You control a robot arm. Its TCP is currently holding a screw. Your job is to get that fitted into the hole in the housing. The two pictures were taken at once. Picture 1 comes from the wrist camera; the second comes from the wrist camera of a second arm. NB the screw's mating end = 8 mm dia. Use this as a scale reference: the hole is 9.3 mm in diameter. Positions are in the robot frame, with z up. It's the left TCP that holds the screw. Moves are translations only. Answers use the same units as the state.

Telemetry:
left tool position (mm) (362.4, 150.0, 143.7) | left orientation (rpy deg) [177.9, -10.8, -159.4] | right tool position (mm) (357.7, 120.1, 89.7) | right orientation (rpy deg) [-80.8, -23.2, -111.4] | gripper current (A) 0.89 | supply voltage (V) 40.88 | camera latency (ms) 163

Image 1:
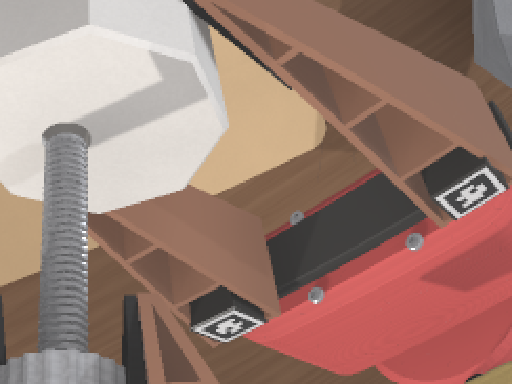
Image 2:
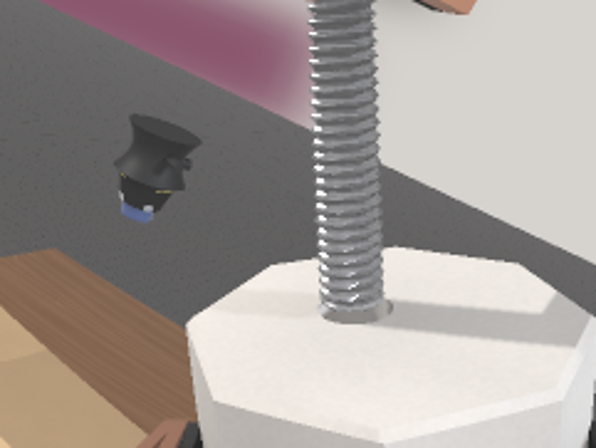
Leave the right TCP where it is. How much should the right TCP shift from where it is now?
(0.0, 0.0, 0.0)
